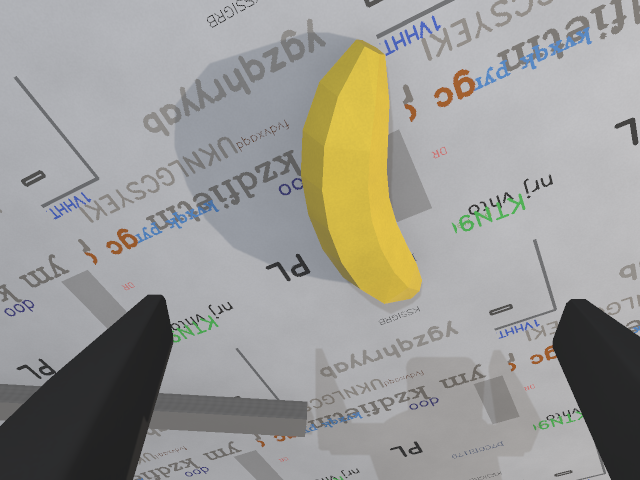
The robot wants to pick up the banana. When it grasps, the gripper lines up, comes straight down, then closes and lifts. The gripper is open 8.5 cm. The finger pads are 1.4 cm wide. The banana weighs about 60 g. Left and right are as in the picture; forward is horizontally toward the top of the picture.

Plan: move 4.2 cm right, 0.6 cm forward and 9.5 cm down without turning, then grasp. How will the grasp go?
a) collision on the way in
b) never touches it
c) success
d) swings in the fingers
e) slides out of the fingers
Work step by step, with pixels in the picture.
Open fingertips: (346, 134) and (573, 136)
Their height above the table: 1.3 cm
Way in: a finger hits the banana at (343, 164).
Answer: a
